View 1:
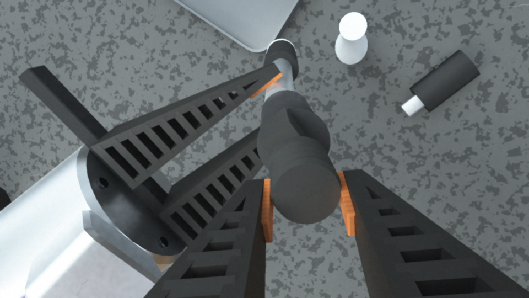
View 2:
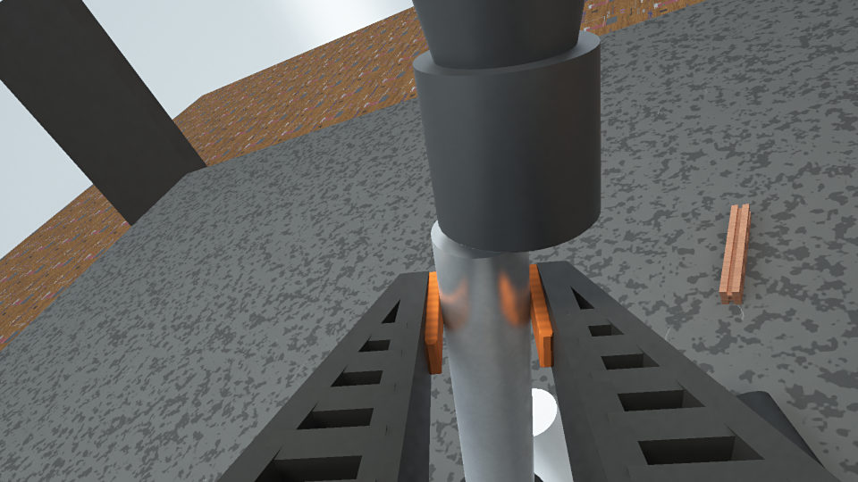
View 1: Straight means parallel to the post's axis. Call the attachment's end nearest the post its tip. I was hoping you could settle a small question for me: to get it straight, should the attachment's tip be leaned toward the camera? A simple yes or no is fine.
Yes

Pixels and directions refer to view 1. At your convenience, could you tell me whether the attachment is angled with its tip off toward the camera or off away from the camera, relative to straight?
Away

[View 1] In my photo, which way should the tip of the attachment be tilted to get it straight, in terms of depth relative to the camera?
Toward the camera

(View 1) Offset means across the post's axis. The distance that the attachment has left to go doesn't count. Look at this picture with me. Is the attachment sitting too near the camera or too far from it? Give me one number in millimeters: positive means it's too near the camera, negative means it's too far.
-4.0 mm

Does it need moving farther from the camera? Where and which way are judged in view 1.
No.

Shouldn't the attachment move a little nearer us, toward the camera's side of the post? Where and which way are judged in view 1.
Yes

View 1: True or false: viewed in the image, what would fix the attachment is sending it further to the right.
False

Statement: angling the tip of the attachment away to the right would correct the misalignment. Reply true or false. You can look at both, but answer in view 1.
true

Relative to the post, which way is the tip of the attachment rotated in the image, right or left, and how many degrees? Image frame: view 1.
Left, 3.2 degrees

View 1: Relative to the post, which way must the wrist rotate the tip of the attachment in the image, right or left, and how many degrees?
Right, 3.2 degrees
